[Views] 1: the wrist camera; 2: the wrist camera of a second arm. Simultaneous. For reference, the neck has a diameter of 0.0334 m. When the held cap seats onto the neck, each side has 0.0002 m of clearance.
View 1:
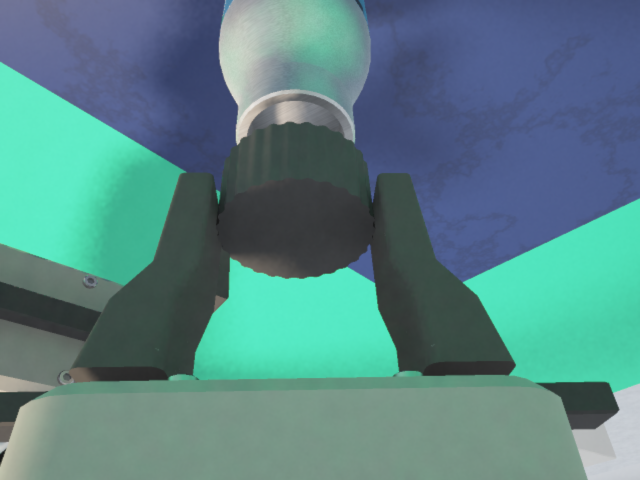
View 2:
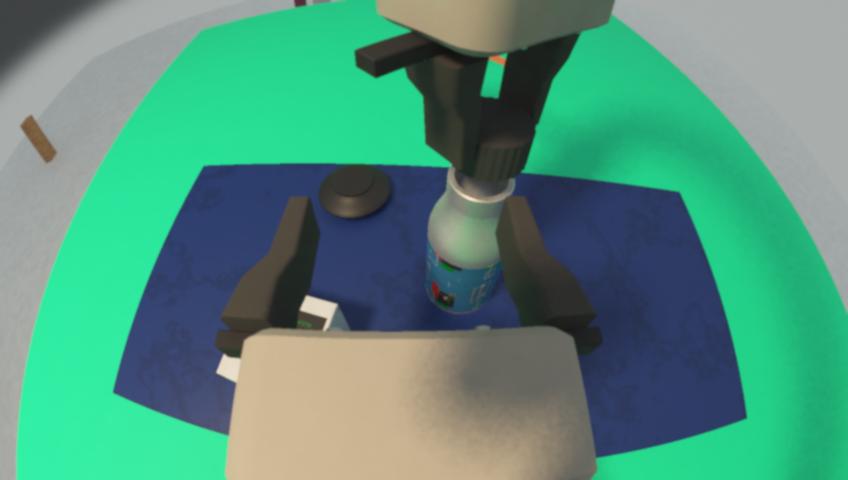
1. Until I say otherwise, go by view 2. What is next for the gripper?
It's lined up and straight, so push it straight on.
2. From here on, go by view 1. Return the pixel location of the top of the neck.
(295, 141)
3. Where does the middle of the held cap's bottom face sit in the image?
(296, 179)
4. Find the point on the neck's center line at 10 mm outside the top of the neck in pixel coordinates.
(296, 166)
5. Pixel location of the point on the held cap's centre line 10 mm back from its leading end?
(296, 207)
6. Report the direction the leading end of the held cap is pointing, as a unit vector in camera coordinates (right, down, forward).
[-0.03, -0.78, 0.62]
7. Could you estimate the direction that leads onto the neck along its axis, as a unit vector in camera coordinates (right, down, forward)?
[-0.03, -0.78, 0.62]
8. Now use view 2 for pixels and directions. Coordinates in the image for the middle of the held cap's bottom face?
(486, 152)
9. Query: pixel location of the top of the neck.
(482, 175)
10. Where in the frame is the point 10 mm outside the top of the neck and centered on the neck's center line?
(485, 160)
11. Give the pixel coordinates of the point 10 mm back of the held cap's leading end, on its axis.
(489, 135)
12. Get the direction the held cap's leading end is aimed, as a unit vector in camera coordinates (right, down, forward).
[-0.02, 0.56, 0.83]
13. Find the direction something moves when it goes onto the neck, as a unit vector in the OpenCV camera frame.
[-0.02, 0.56, 0.83]
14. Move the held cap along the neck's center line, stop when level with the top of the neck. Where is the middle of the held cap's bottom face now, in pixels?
(481, 175)
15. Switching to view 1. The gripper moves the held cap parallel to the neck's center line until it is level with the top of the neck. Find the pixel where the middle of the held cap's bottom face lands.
(295, 141)
